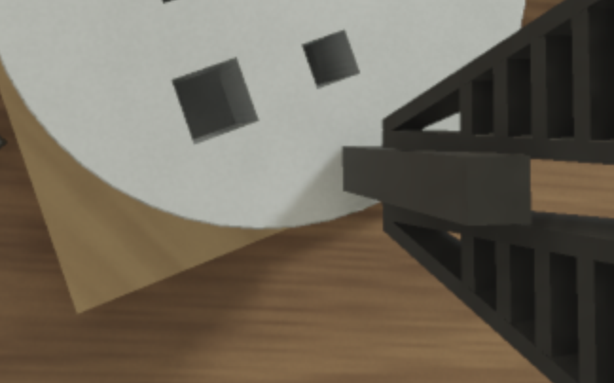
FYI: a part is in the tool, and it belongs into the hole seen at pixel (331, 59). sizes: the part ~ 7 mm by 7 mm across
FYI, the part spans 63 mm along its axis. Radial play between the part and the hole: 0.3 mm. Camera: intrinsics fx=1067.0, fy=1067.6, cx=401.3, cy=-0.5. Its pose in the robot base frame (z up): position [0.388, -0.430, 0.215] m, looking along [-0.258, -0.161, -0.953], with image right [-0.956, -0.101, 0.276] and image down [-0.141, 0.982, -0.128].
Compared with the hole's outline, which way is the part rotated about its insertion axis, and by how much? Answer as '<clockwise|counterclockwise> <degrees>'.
clockwise 20

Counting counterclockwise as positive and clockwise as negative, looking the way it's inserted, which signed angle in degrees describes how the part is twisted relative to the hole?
-20°

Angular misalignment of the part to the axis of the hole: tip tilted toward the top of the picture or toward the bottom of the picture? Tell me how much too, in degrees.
up, 1°

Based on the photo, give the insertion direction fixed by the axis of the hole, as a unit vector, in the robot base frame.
[0.00, 0.00, -1.00]

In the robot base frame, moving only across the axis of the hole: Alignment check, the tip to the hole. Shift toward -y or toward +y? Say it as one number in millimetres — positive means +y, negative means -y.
-16.7

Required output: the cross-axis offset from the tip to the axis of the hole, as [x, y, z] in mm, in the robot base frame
[7.3, -16.7, 0.0]

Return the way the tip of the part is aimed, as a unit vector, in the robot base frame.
[-0.02, -0.02, -1.00]

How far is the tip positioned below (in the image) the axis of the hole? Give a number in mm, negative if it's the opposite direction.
+17.4

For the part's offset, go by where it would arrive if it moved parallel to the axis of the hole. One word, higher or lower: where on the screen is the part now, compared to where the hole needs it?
lower

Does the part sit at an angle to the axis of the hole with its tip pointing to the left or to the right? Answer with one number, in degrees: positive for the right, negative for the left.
+1

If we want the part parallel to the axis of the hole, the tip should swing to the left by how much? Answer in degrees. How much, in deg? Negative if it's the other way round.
+1

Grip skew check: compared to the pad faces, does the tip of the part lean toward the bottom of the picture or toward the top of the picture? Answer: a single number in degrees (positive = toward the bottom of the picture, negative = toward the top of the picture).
+2
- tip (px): [364, 167]
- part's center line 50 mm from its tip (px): [461, 184]
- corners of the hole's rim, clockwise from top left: [301, 44], [344, 29], [360, 73], [317, 89]
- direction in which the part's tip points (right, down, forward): [-0.26, 0.11, 0.96]

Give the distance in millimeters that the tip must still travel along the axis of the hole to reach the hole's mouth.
Hard to tell when looking along the axis: about 0 to 16 mm. A look from the side would help.
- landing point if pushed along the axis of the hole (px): [363, 167]
